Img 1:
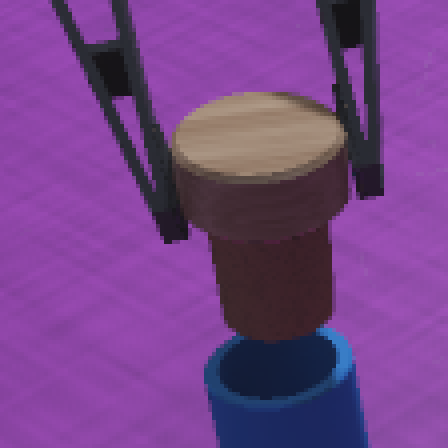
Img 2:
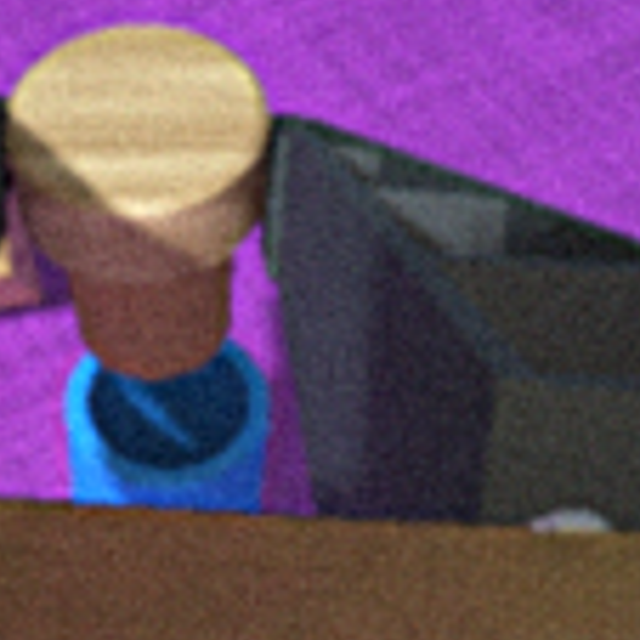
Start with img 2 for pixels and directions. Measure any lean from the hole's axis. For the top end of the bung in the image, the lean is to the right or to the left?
left
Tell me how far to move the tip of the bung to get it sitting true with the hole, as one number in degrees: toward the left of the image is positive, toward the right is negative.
3°
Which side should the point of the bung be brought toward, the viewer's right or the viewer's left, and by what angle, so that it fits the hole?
The viewer's left, 3°
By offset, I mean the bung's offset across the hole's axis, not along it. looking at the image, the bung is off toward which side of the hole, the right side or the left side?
the left side
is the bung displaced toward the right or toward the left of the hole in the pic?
toward the left
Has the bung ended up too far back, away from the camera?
Yes
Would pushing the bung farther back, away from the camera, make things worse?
Yes
